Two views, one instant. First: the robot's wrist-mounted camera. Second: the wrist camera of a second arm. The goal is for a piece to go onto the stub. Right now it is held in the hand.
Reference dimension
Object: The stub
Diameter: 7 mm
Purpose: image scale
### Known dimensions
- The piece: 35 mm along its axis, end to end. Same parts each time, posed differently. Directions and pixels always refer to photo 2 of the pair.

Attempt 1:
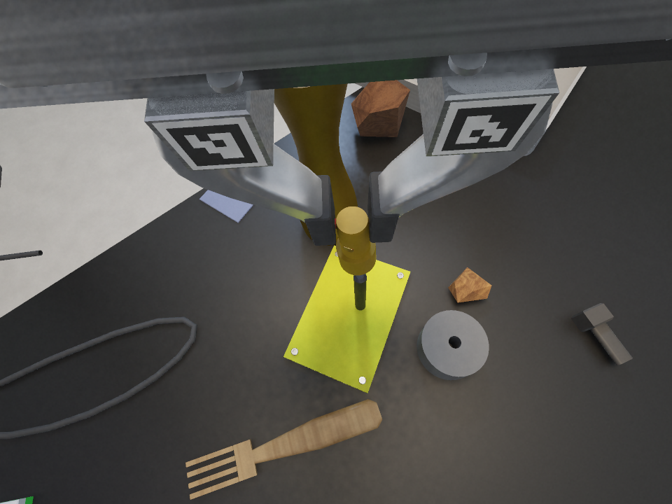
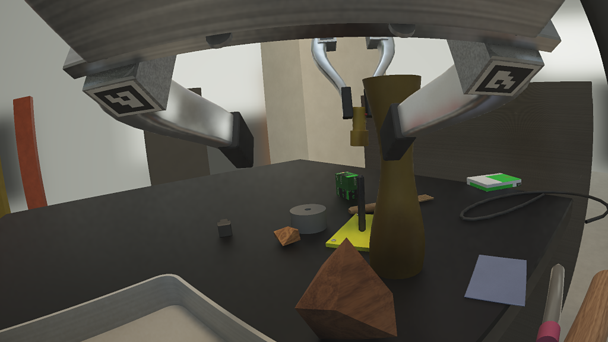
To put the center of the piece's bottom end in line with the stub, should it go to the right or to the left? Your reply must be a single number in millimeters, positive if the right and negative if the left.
-0.9
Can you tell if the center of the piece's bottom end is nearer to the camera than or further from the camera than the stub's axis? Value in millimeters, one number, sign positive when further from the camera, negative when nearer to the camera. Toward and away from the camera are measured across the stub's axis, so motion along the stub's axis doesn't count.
2.1
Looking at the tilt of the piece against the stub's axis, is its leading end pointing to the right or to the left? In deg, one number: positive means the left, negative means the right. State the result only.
3

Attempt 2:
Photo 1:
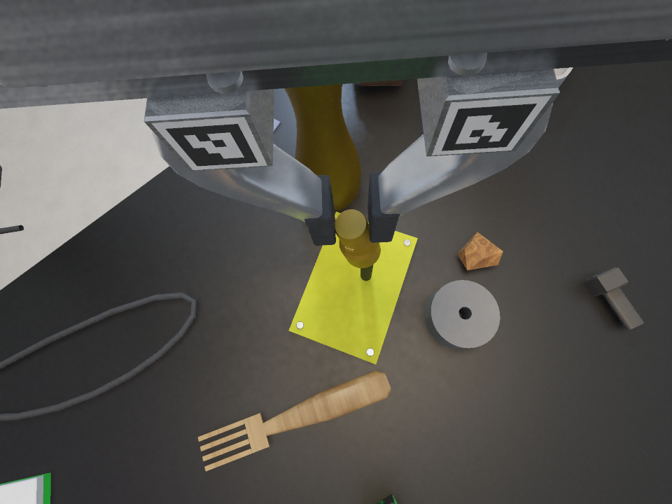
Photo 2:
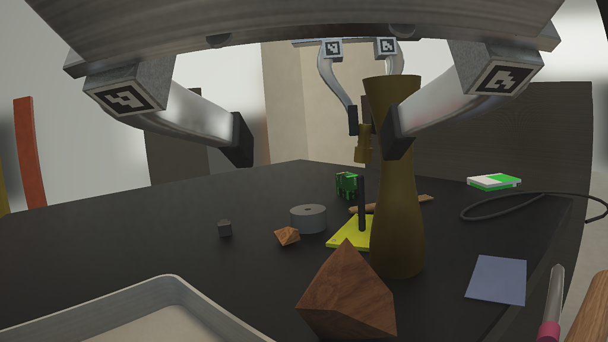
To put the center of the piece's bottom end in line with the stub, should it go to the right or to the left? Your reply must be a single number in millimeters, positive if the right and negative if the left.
-2.8
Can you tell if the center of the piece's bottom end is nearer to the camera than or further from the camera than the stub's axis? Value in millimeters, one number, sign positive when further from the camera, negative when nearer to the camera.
2.8
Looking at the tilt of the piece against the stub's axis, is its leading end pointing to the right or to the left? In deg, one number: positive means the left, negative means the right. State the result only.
8

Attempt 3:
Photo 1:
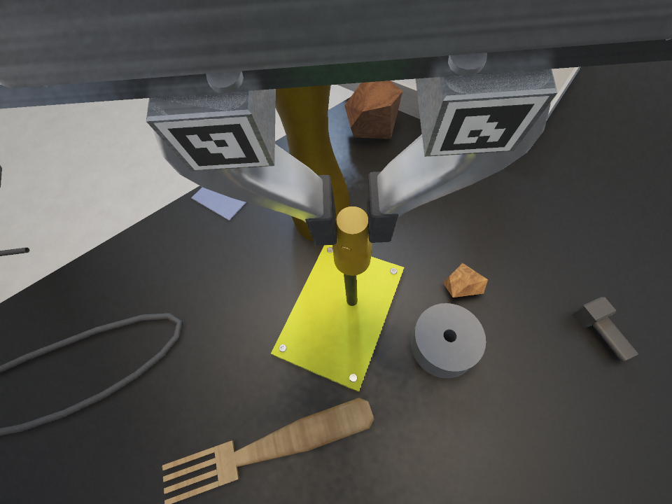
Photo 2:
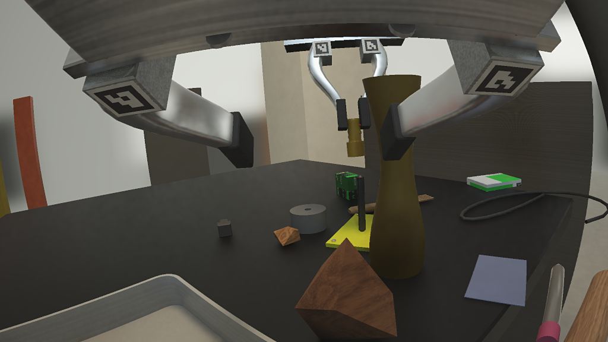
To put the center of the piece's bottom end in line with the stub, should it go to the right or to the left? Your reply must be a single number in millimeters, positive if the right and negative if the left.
2.4
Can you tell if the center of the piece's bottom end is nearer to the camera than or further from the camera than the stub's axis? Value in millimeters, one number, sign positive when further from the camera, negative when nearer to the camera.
7.2
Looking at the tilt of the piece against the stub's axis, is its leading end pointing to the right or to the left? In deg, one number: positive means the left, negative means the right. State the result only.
-2
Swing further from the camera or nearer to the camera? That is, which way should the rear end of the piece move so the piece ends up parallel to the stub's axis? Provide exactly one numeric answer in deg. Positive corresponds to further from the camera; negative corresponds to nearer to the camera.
-4

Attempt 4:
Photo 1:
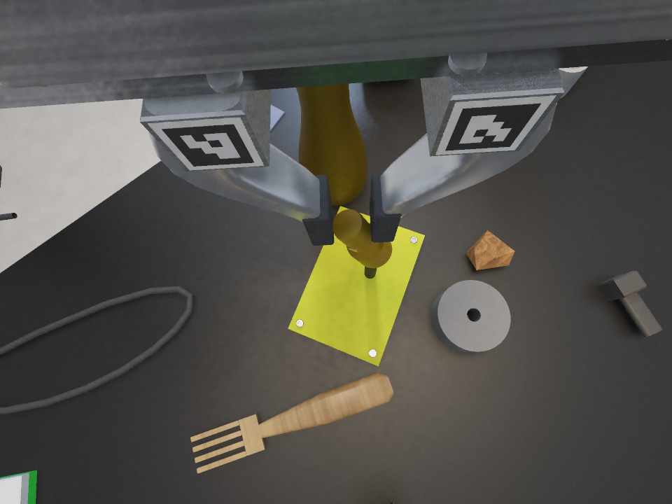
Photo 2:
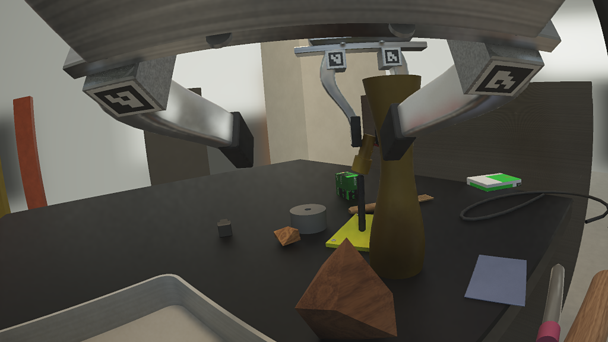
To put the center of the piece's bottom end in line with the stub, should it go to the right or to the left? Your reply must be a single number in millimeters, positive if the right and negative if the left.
0.3
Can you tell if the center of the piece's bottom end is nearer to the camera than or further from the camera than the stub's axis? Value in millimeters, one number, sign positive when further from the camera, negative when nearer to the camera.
2.3
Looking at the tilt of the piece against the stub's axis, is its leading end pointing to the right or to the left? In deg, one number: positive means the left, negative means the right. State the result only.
19

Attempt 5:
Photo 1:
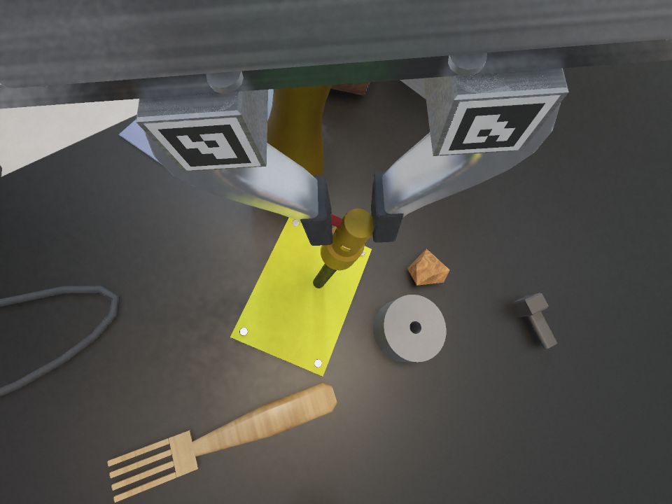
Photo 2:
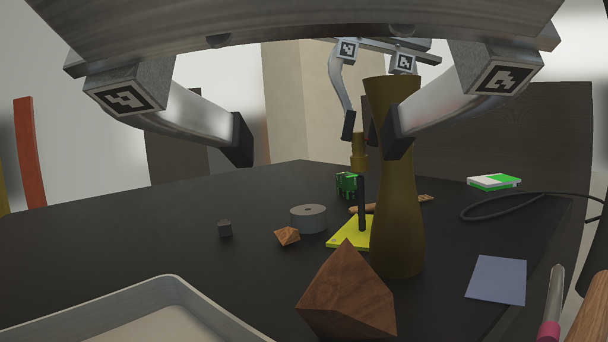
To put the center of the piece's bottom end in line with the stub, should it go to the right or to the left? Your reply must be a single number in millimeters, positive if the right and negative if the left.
-0.2
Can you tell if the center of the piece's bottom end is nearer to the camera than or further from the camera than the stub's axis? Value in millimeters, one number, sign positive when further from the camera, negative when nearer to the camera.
-1.7
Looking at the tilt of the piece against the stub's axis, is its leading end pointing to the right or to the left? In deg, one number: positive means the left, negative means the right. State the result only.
-1
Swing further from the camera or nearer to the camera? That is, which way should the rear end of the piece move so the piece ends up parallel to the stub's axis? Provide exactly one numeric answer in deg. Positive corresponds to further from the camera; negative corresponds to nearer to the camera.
2

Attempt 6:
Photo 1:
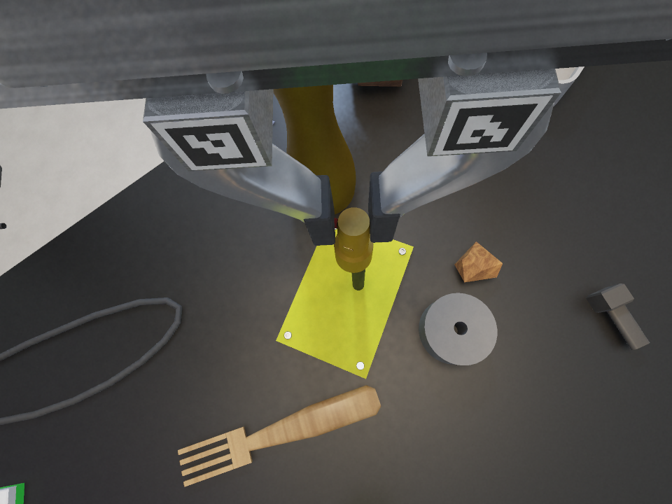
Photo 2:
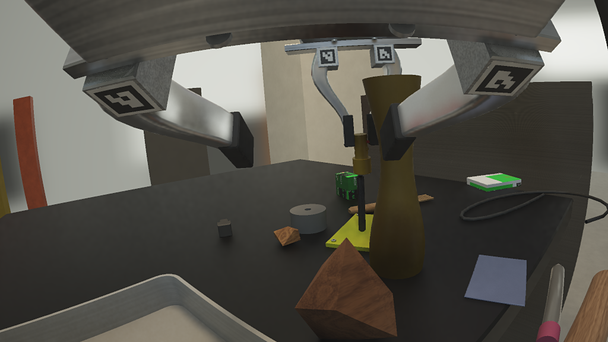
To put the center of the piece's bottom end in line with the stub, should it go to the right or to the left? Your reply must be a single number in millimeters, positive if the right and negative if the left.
-2.3
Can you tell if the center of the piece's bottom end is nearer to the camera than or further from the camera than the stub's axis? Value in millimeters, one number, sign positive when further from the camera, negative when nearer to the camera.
-2.5
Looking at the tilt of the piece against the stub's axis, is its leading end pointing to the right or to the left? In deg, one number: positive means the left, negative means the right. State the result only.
0
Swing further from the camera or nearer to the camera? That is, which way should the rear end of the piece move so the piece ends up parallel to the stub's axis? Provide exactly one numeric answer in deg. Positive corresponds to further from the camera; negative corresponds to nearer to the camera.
6
